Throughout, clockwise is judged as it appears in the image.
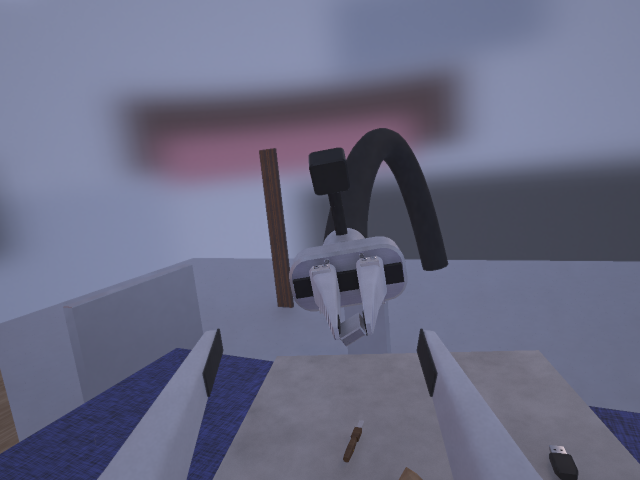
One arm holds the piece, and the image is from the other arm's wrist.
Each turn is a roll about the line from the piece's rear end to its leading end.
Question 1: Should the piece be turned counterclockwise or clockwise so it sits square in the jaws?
Clockwise

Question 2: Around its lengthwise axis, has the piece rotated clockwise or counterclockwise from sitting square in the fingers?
Counterclockwise
